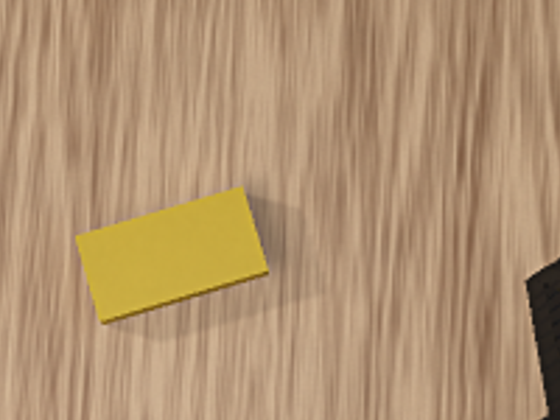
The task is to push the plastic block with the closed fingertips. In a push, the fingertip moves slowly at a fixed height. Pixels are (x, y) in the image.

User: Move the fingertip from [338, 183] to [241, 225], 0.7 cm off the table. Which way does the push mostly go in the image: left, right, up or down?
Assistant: left

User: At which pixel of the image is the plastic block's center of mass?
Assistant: [172, 256]

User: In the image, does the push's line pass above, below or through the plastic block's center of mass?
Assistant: Through it

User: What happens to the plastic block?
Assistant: It slides along with almost no turn.
